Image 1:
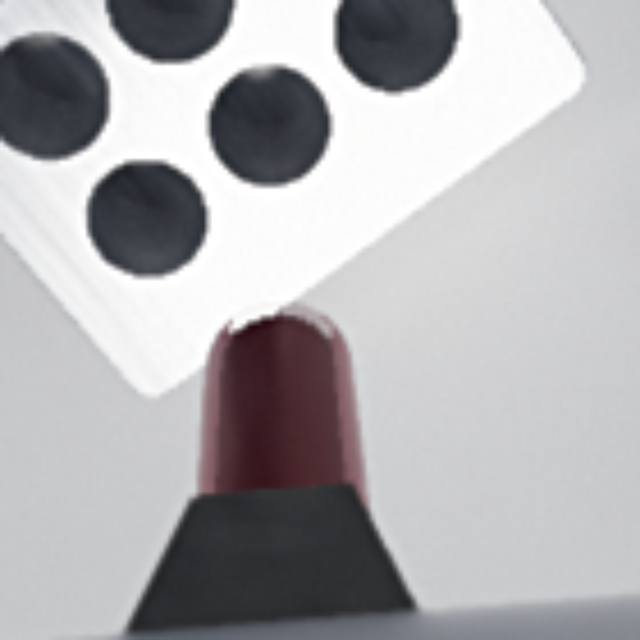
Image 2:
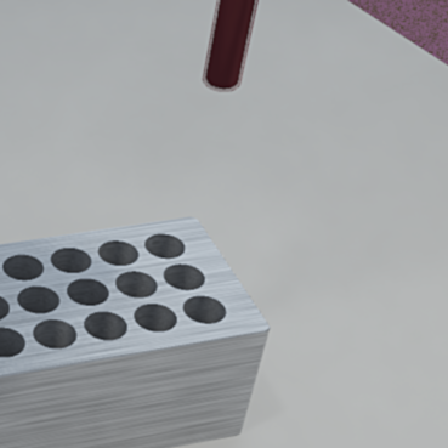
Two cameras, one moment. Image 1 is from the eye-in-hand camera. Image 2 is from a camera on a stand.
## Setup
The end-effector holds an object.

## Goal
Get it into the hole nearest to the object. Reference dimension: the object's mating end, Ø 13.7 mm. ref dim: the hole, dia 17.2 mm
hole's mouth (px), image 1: x=269, y=126
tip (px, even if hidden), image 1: x=278, y=367
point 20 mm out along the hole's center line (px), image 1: x=271, y=167
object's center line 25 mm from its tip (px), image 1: x=281, y=480
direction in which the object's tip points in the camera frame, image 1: [-0.03, -0.45, 0.89]
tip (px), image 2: x=221, y=83
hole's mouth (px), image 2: x=184, y=276
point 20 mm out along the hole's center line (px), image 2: x=191, y=238
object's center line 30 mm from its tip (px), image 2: x=236, y=5
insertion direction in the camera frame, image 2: [-0.02, 0.73, 0.69]
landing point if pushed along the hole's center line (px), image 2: x=182, y=277
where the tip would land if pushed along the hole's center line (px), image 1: x=266, y=121
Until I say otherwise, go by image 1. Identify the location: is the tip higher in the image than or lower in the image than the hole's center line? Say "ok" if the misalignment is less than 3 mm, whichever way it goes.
ok
